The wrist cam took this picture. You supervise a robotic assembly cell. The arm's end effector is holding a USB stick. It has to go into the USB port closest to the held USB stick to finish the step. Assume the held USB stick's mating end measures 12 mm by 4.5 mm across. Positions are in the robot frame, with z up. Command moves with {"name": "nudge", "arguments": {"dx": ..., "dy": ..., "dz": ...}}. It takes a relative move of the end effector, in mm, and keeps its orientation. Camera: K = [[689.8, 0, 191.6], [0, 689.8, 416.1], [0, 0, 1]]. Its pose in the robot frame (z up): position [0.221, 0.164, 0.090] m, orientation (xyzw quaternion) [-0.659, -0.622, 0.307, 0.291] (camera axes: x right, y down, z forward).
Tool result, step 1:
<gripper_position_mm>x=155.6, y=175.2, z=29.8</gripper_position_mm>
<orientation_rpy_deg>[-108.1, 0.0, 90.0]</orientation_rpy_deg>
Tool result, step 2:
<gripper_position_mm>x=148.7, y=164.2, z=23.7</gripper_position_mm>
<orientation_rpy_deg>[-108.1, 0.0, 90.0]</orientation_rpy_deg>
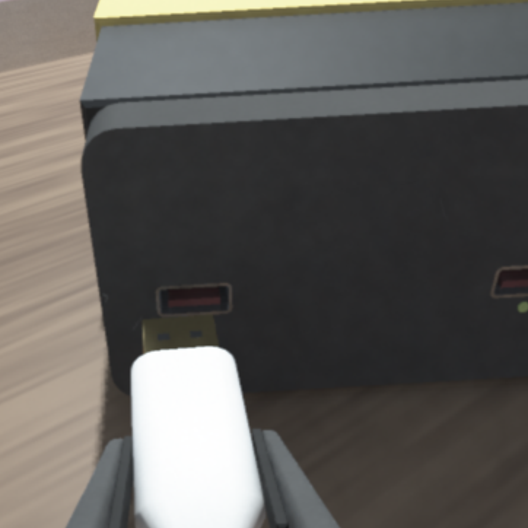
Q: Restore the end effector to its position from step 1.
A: {"name": "nudge", "arguments": {"dx": 6.9, "dy": 11.0, "dz": 6.1}}
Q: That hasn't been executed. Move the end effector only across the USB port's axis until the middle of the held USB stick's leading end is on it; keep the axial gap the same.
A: {"name": "nudge", "arguments": {"dx": 0.0, "dy": 3.1, "dz": -1.4}}
